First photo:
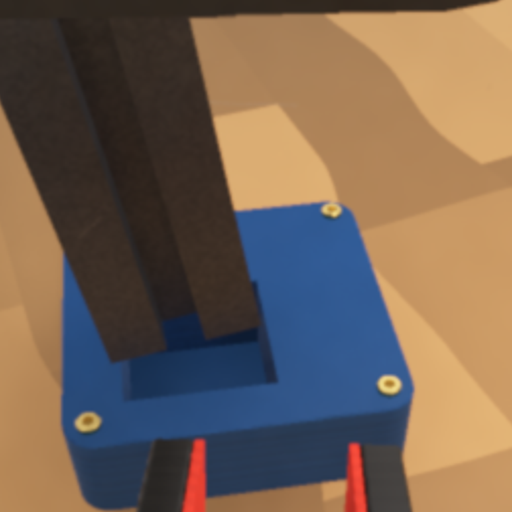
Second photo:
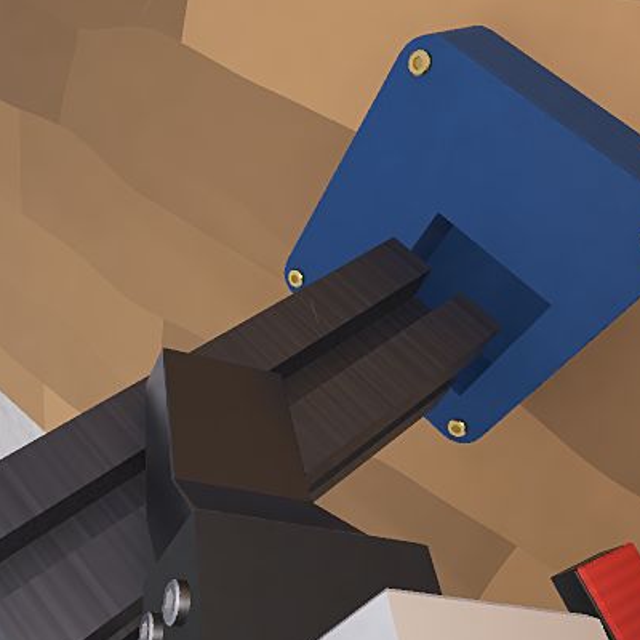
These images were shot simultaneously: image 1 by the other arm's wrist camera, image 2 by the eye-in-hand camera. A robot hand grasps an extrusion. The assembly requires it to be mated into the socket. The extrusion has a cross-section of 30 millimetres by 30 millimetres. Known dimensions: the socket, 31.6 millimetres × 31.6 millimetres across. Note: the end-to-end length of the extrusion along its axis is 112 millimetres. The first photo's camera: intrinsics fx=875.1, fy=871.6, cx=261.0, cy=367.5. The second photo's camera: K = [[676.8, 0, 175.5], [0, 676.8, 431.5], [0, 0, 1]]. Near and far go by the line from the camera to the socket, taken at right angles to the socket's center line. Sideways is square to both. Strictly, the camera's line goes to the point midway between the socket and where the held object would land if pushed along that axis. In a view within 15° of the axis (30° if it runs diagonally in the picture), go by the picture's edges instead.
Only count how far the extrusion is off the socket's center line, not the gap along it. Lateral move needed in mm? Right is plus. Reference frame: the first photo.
3 mm

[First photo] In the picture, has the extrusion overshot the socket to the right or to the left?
It has overshot to the left.

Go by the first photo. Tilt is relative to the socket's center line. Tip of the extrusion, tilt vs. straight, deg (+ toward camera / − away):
2°

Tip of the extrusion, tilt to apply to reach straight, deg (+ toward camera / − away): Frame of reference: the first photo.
-2°

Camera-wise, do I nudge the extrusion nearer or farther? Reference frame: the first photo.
nearer

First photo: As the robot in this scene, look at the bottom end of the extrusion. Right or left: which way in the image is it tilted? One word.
right

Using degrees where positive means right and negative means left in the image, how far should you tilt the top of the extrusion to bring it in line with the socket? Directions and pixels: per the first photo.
8°

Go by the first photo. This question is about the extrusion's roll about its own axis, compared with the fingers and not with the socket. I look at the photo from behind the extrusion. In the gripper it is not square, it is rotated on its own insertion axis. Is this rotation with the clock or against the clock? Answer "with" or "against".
against

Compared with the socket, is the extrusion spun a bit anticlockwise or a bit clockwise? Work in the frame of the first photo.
anticlockwise

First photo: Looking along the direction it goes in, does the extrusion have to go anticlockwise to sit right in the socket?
No
